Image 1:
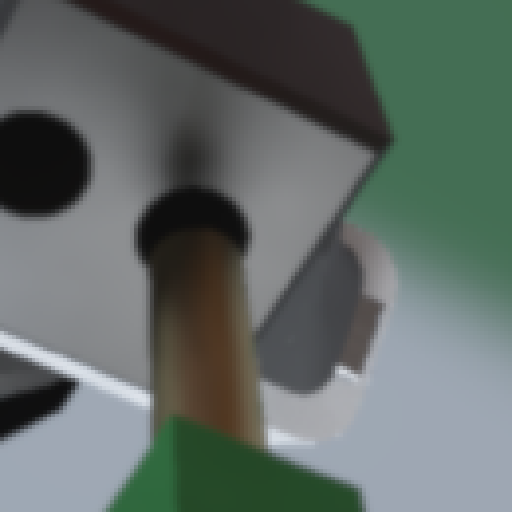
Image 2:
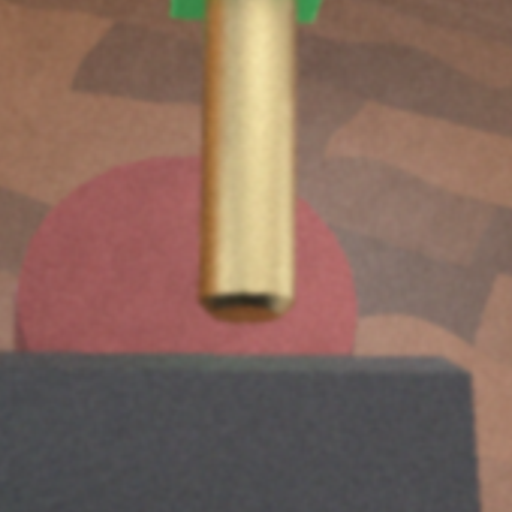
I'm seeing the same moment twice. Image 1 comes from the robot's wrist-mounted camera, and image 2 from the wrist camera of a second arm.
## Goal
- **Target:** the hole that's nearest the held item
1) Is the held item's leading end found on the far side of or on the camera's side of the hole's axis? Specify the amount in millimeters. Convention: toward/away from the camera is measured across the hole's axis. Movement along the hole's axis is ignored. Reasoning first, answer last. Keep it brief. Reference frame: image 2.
Image 2: tip at [245, 316], hole at [258, 398]
Image 1: tip at [195, 264], hole at [192, 238]
Let g be the gap along the axis, d the offset away from image 2's camera, and s the offset to the right in image 2
s ≈ -1.2 mm
In image 2 it looks 8.8 mm out along the axis: 0.98 g - 0.18 d = 8.8
In image 1 it looks 0.1 mm across the axis (right is positive): 0.63 d + 0.78 s = 0.1
Solving: g = 9.3 mm, d = 1.6 mm
Answer: 1.6 mm to the far side
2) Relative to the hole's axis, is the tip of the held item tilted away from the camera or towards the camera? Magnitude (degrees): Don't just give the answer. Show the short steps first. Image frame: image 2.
Tip at [245, 316]
30 mm back along its center line: [249, 56]
If it were straight, that would be at [241, 60]
The difference has a component of 3.3 px towards the camera
At about 4.35 px/mm, that's 3.3 / 4.35 = 0.8 mm
Its rear end leans asin(0.8 / 30) = 2° that way, so its tip points away from the camera
Answer: 2° away
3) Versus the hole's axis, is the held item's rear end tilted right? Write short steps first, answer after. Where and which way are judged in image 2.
Tip at [245, 316]
30 mm back along its center line: [249, 56]
If it were straight, that would be at [241, 60]
The difference has a component of 7.7 px right
At about 8.94 px/mm, that's 7.7 / 8.94 = 0.9 mm
Its rear end leans asin(0.9 / 30) = 2° that way, so its tip points left
Answer: yes
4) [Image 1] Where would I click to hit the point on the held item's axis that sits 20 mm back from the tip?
[204, 379]
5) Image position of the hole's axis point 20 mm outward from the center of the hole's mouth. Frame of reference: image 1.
[198, 336]
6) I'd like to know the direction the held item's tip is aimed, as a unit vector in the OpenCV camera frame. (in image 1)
[-0.01, -0.56, 0.83]
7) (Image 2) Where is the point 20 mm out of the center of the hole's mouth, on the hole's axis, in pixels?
[255, 215]
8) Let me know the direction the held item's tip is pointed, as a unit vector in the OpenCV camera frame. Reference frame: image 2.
[-0.04, 0.98, -0.20]
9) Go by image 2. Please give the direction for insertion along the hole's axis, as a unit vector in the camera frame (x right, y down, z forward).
[-0.01, 0.97, -0.23]
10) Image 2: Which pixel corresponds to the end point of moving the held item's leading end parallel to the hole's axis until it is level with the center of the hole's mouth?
[247, 401]
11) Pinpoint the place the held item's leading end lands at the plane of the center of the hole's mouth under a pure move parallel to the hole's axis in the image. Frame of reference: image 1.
[192, 222]
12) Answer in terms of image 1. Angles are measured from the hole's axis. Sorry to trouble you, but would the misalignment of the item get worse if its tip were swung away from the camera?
No
